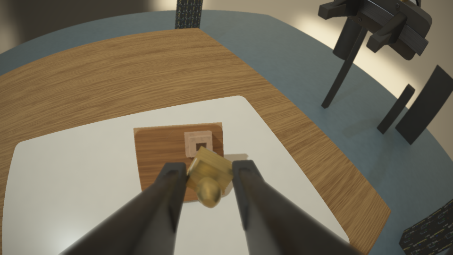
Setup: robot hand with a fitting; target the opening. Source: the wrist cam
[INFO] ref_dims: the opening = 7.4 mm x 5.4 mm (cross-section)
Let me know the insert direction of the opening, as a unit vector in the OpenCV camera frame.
[-0.30, -0.10, 0.95]
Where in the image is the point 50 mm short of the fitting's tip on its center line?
(209, 198)
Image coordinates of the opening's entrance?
(201, 146)
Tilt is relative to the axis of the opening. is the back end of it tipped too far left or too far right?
left
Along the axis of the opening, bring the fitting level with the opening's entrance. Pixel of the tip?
(204, 147)
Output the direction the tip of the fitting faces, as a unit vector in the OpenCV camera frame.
[-0.07, -0.20, 0.98]
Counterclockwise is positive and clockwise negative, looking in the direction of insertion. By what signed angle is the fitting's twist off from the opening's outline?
-31°
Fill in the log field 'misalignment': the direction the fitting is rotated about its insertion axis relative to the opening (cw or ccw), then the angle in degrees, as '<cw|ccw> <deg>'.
cw 31
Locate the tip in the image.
(209, 153)
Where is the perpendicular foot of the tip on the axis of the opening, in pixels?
(206, 152)
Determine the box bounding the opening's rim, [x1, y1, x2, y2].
[195, 142, 207, 151]
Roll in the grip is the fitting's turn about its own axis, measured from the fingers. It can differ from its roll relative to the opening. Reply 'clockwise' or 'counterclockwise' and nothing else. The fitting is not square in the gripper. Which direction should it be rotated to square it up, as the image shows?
counterclockwise
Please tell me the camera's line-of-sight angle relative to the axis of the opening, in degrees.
15 degrees
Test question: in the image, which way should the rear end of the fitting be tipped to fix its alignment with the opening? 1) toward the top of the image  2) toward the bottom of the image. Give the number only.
1
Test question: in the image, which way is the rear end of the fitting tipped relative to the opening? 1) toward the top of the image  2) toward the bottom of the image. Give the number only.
2
